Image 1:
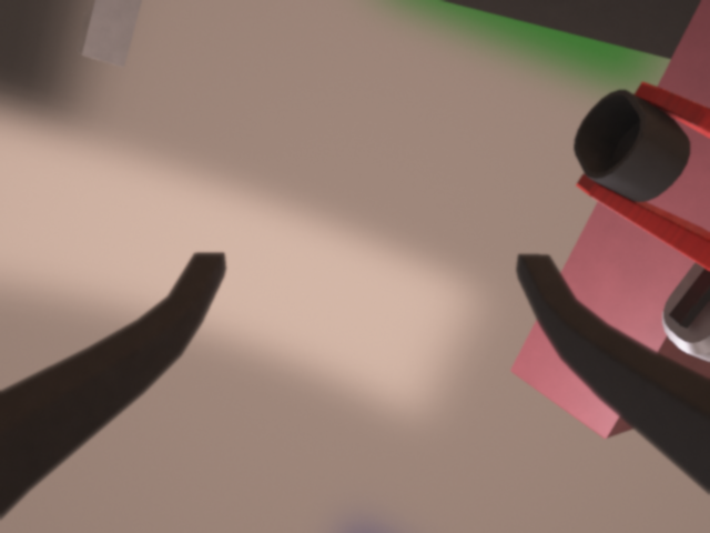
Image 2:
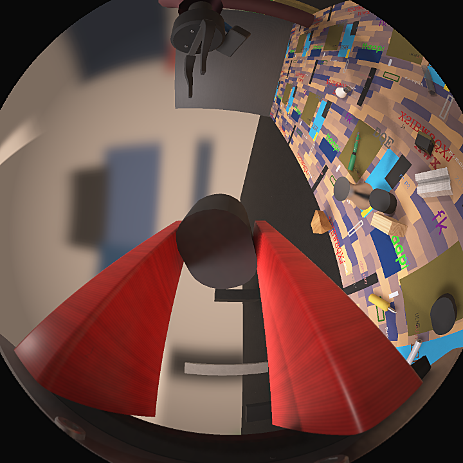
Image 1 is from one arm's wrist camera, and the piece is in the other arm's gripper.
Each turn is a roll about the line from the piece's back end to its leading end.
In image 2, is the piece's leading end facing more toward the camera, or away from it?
away

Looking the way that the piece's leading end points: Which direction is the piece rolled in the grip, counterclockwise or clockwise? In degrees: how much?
16° counterclockwise

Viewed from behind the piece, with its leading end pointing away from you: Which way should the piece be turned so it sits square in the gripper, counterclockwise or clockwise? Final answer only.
clockwise
